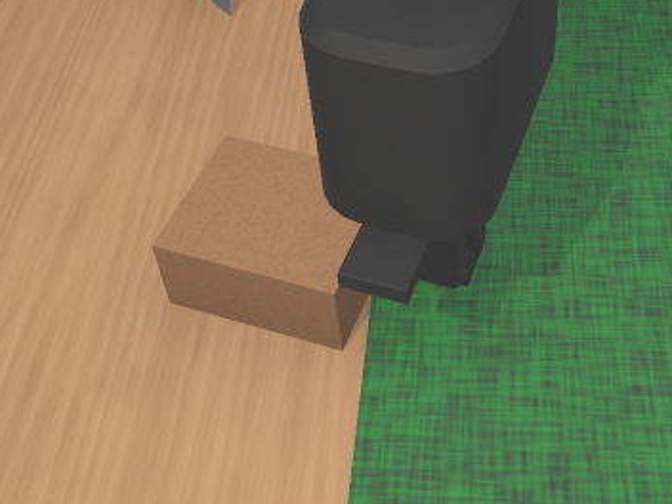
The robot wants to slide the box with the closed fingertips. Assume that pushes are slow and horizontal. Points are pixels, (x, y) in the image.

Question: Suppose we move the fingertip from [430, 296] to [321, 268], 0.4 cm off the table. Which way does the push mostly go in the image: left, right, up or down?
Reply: left

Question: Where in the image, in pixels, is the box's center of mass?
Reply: [281, 238]

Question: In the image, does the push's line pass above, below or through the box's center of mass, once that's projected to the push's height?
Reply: Through it

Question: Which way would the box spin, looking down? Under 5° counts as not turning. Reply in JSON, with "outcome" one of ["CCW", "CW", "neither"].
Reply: {"outcome": "neither"}
